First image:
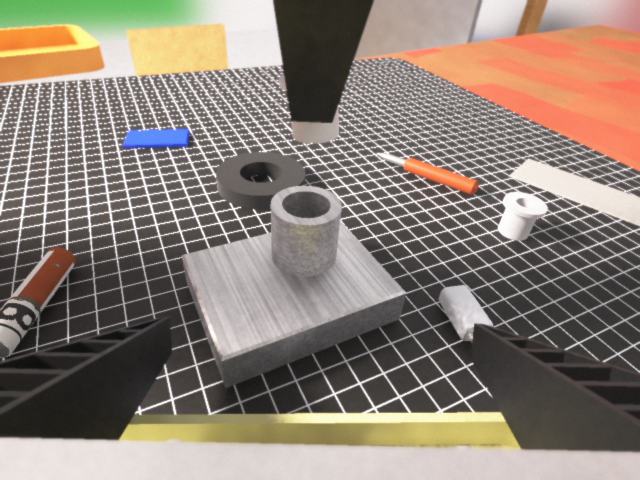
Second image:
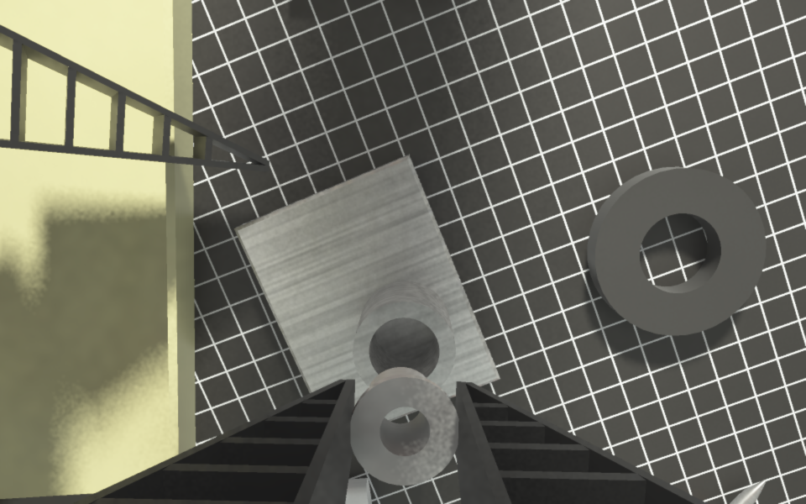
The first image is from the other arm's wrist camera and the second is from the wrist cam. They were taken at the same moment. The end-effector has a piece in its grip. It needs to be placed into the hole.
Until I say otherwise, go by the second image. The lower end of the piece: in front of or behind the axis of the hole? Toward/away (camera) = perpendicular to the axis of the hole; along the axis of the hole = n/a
behind
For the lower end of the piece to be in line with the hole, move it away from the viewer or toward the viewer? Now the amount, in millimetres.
toward, 1.9 mm
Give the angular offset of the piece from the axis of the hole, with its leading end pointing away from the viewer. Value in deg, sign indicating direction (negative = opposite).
6
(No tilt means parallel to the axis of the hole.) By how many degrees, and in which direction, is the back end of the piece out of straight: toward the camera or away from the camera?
6°, toward the camera
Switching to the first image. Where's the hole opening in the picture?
[306, 204]
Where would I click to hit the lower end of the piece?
[315, 134]
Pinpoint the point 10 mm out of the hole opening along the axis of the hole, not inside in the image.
[307, 178]
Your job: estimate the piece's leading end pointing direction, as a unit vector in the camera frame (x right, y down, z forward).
[0.04, 0.81, 0.58]
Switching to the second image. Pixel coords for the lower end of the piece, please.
[400, 402]
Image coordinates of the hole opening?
[404, 351]
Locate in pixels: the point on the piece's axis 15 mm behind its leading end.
[404, 427]
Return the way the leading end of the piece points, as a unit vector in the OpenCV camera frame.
[-0.05, -0.07, 1.00]
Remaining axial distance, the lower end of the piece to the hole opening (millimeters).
25.9 mm
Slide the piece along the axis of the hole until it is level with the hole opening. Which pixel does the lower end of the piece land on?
[401, 359]
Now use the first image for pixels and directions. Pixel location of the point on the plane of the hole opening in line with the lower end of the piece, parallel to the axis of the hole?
[311, 205]
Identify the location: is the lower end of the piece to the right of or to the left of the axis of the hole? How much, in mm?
right, 1.9 mm
